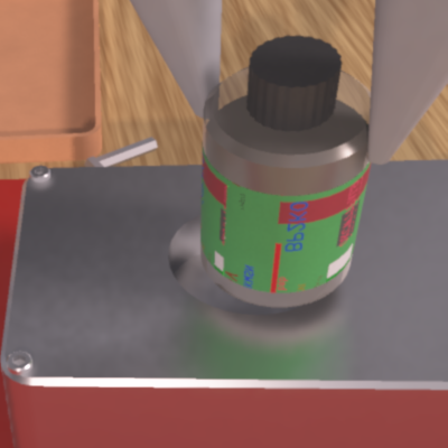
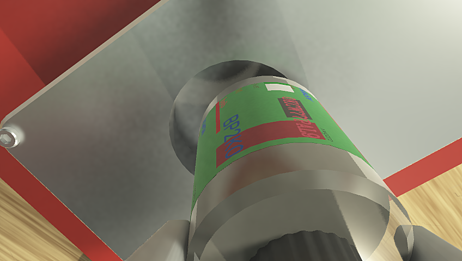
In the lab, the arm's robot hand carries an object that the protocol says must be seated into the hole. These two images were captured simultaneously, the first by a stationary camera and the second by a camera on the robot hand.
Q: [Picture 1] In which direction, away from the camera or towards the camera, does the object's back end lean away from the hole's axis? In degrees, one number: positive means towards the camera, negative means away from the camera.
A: +5

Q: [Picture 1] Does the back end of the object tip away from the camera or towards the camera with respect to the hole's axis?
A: Towards

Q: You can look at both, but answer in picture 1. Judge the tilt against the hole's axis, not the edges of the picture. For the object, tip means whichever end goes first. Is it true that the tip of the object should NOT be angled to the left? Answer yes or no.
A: no

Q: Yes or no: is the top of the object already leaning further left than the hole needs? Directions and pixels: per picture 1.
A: yes

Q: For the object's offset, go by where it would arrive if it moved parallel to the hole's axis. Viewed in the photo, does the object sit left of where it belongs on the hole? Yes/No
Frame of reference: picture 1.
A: No

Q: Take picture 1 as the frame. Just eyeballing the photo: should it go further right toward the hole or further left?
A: It should go further left.

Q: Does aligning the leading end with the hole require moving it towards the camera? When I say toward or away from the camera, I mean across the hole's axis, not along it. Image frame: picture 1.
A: No

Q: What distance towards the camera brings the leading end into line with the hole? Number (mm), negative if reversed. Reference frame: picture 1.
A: -3

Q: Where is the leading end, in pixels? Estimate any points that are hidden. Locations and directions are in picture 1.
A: x=273, y=256

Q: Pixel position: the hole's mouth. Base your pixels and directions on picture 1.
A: x=249, y=257

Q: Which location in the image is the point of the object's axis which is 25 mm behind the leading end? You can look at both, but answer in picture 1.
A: x=281, y=189

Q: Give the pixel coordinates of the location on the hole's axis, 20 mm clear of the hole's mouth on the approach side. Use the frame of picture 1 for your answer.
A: x=256, y=201

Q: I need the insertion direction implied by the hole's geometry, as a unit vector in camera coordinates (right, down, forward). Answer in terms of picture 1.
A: [0.09, 0.71, 0.70]

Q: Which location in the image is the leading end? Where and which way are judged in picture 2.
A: x=261, y=134

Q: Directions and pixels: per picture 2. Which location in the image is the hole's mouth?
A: x=238, y=130

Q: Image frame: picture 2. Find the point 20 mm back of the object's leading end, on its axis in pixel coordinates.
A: x=272, y=170

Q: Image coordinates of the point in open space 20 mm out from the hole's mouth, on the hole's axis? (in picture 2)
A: x=243, y=157

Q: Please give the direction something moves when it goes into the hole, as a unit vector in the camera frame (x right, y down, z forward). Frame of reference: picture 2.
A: [-0.04, -0.38, 0.92]

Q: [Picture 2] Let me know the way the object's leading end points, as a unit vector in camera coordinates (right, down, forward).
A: [-0.04, -0.45, 0.89]

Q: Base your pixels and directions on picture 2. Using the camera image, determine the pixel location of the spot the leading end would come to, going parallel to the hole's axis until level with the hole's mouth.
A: x=260, y=130

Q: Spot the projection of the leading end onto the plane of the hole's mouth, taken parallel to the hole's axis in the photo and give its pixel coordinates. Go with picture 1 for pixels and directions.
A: x=272, y=266
